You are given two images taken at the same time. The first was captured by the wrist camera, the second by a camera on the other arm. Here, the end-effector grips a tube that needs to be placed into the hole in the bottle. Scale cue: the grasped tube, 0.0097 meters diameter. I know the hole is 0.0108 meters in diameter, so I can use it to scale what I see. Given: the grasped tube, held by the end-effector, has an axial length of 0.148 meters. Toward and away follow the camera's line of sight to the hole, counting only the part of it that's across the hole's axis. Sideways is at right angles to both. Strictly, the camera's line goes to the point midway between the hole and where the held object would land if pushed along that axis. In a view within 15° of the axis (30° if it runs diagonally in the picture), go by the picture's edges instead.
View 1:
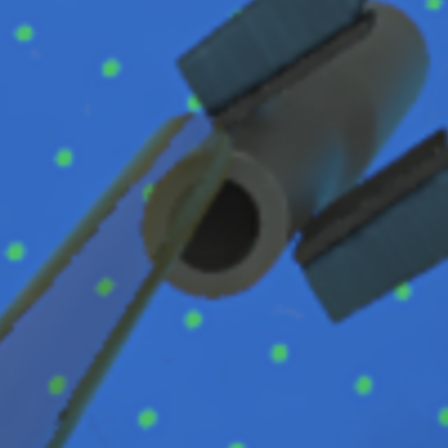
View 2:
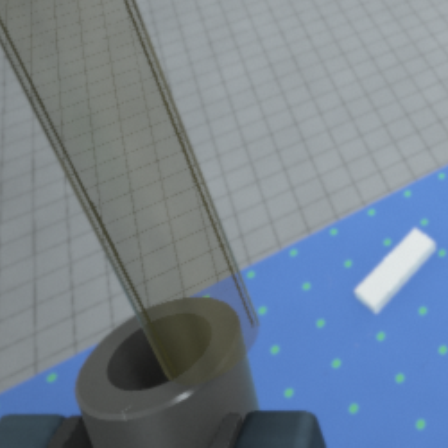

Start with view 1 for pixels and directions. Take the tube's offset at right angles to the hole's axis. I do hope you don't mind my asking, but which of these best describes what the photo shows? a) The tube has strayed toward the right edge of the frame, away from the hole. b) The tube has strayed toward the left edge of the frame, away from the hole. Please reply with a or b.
b

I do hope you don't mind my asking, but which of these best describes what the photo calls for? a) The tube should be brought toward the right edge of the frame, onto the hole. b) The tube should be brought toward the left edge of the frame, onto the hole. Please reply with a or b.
a

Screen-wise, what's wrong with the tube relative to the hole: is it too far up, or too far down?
It's too far up on the screen.

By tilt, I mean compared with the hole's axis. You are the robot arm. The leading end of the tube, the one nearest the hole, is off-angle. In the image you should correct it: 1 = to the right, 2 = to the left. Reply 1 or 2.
1

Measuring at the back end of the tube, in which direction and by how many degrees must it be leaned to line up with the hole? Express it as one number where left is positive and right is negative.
+6°

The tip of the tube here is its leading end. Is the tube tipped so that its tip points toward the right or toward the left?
Its tip points toward the left.
